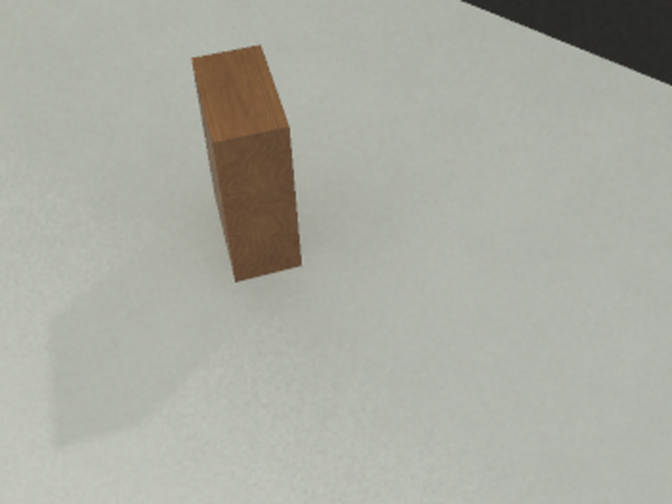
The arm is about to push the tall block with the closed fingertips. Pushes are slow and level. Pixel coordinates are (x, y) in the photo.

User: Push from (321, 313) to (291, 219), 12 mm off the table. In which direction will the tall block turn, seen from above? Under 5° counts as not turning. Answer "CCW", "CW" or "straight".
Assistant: CCW

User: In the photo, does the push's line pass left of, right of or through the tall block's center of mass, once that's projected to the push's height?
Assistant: Right of it
